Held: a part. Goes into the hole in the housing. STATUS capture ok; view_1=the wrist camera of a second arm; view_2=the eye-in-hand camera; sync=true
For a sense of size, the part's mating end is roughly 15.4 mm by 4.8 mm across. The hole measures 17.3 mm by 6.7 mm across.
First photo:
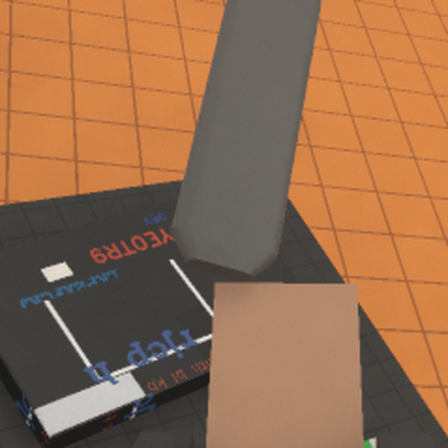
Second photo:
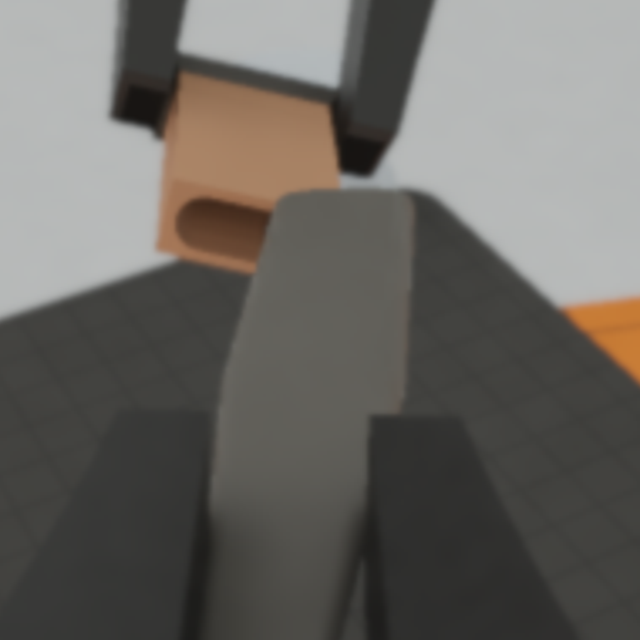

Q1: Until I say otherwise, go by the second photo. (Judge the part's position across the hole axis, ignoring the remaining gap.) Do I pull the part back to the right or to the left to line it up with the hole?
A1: left

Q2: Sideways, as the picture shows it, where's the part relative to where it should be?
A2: Too far right

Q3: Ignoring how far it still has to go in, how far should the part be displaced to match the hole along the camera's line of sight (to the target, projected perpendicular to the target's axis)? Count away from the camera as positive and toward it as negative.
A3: +3.3 mm

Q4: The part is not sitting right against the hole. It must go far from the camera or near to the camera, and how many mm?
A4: Far from the camera, by 3.3 mm.

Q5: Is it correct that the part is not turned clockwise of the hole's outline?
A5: Yes

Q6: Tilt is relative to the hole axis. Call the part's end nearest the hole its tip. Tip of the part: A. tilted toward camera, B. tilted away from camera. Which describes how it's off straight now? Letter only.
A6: B

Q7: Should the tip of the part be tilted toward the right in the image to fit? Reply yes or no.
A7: no

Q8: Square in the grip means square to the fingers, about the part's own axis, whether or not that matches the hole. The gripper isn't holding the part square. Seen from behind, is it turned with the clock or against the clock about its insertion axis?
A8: It's turned against the clock.
